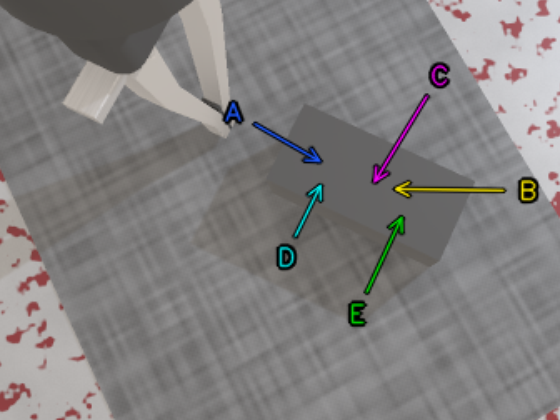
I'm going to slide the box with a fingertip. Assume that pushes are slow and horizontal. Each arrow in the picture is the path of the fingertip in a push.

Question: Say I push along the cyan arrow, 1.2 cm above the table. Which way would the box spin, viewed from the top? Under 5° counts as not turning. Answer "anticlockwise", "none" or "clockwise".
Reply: clockwise
